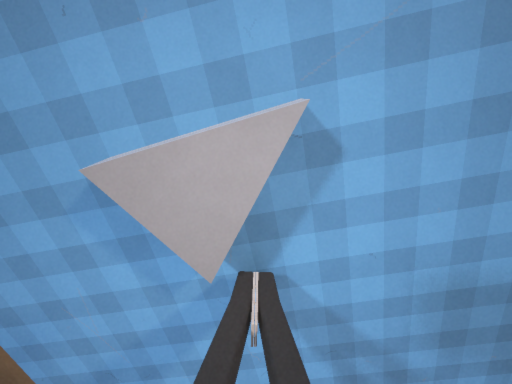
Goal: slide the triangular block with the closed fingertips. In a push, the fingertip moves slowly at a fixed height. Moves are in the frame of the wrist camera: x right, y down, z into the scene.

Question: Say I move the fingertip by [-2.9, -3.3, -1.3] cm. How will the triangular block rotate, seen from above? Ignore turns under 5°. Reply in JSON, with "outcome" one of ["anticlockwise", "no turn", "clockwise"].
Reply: {"outcome": "clockwise"}
